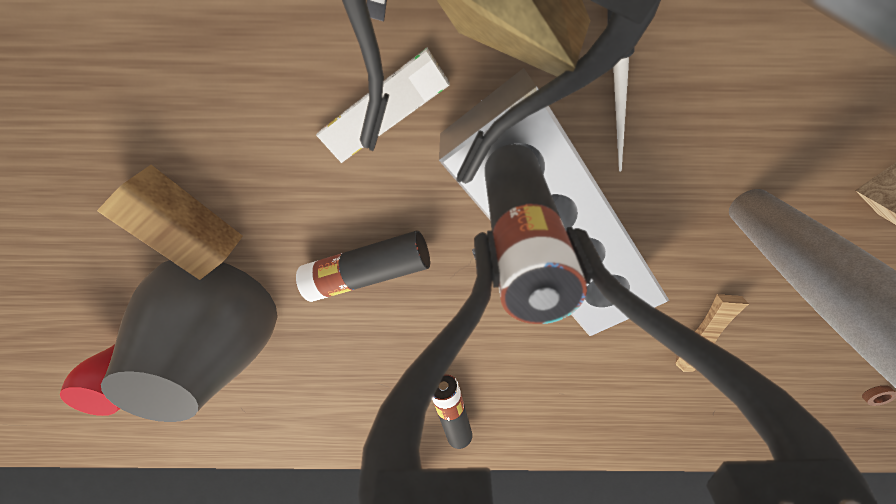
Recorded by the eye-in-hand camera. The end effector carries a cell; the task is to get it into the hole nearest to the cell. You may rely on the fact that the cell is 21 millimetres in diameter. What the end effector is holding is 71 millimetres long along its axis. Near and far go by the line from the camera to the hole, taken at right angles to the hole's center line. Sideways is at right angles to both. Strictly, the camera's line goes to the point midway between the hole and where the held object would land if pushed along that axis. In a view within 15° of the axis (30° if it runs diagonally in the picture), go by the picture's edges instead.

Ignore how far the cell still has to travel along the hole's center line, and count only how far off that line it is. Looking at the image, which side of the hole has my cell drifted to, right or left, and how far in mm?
Left, 2 mm
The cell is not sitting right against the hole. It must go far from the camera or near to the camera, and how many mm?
Far from the camera, by 2 mm.
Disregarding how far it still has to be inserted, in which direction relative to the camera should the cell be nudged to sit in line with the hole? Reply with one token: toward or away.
away
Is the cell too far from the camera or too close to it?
Too close to the camera, by 2 mm.
